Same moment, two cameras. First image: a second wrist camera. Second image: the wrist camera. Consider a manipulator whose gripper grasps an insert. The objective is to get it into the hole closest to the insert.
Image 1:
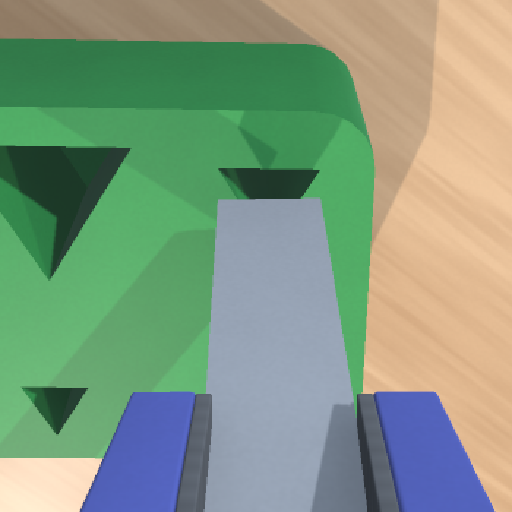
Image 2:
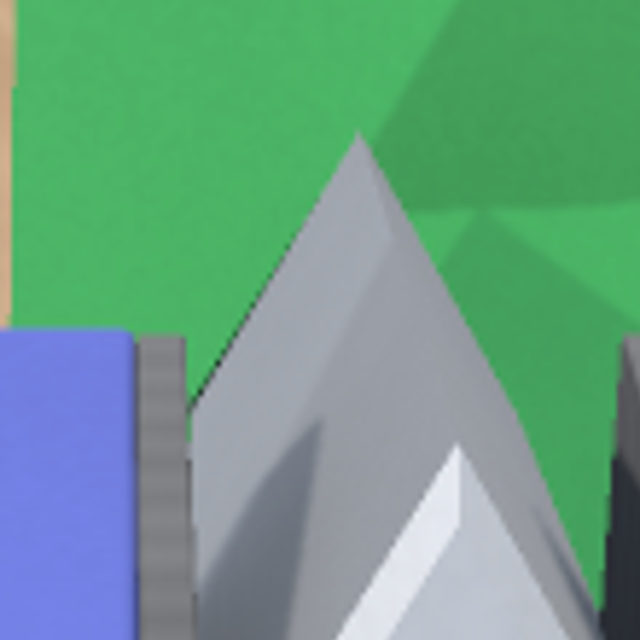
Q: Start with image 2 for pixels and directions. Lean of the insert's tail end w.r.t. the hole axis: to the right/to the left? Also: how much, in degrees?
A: 1° left

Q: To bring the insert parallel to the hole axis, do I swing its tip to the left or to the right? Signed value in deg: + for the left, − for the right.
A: +1

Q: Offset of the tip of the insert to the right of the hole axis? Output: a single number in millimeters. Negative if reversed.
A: 0.0

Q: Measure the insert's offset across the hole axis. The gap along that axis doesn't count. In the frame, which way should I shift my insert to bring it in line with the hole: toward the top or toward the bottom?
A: bottom

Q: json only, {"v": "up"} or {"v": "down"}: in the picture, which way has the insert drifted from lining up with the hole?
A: {"v": "up"}

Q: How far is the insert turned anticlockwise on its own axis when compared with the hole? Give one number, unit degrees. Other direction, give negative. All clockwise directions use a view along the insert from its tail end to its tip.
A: +1

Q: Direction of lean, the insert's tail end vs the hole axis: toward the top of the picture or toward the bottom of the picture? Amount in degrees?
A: 1° up

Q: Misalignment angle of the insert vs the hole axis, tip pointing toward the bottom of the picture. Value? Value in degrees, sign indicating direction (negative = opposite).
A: +1
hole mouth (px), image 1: [268, 195]
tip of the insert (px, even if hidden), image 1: [269, 221]
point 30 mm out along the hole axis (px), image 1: [269, 296]
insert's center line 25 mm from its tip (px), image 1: [273, 312]
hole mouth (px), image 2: [349, 327]
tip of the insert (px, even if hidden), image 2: [355, 316]
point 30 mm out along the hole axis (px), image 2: [382, 445]
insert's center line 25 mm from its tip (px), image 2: [374, 407]
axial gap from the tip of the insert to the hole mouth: 6.1 mm
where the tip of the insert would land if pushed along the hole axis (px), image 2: [349, 296]
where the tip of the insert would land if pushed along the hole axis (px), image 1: [268, 204]

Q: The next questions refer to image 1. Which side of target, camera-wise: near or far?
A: Far.

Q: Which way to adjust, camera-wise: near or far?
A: Near.
